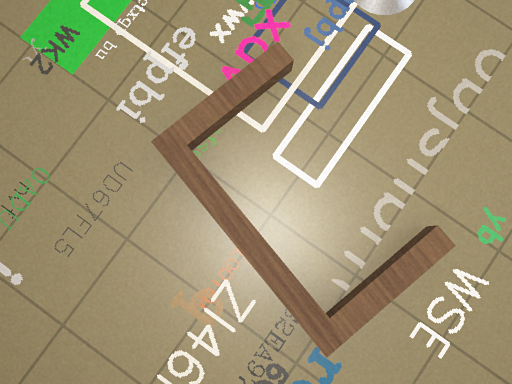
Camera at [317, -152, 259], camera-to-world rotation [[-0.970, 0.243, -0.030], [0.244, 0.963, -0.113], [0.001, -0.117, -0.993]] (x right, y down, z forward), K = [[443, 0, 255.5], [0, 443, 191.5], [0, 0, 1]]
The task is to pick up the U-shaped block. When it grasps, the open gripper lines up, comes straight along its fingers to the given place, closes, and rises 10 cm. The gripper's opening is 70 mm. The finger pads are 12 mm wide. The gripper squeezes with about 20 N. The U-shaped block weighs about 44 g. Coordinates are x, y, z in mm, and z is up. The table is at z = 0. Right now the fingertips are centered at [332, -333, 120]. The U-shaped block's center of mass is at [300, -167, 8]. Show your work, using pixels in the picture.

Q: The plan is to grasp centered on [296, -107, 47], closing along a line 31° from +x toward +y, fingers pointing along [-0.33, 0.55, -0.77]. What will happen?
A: Open fingertips: [268, 383] and [373, 274]
Their height above the table: 47 mm
Way in: clear.
Between the pads: nothing. They close 35 mm short of it.
Answer: The fingers miss it, and close on air.
